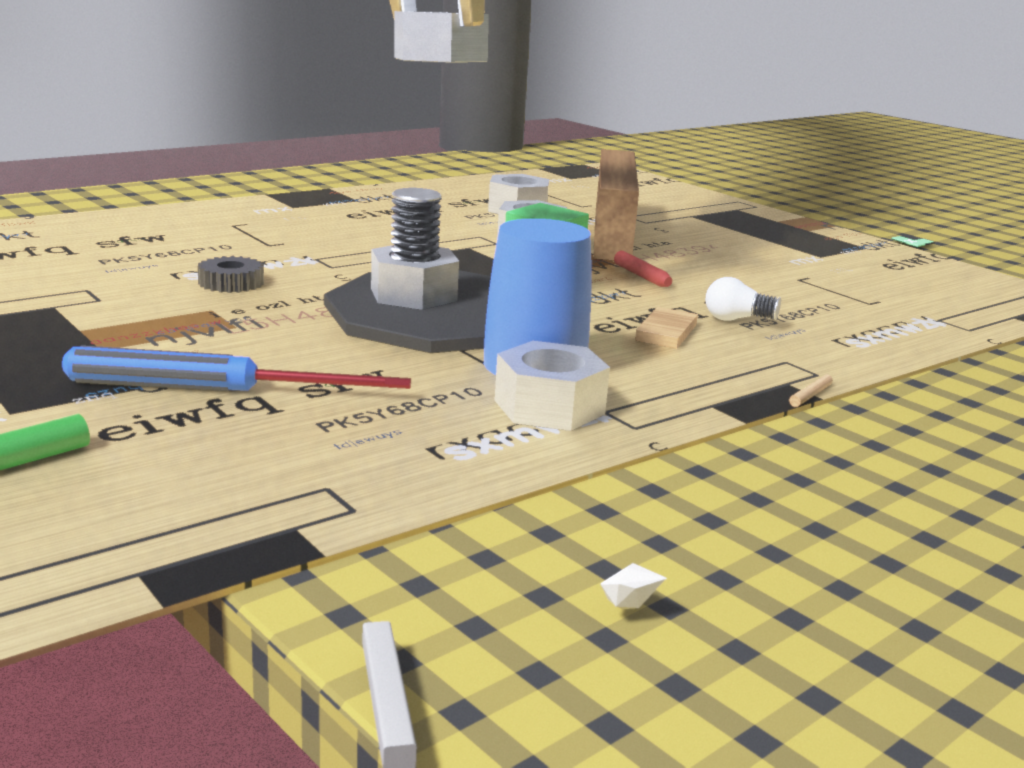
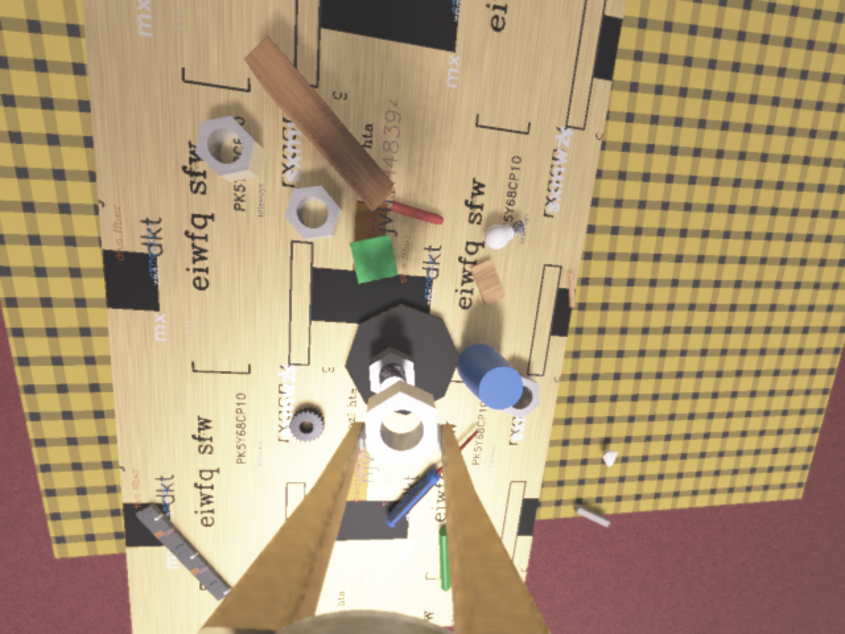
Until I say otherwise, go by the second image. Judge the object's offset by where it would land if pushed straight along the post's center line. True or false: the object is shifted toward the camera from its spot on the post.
True

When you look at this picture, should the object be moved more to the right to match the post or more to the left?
left

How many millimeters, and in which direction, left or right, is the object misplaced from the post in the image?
2.6 mm, right

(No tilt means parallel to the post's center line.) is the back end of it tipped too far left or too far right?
left

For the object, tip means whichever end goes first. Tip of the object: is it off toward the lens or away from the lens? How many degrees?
Away from the lens, 1.6°

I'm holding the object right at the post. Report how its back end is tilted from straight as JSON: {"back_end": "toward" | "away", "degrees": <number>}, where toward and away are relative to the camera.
{"back_end": "toward", "degrees": 1.6}

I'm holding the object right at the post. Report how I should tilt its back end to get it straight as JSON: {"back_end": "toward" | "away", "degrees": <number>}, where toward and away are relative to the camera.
{"back_end": "away", "degrees": 1.6}
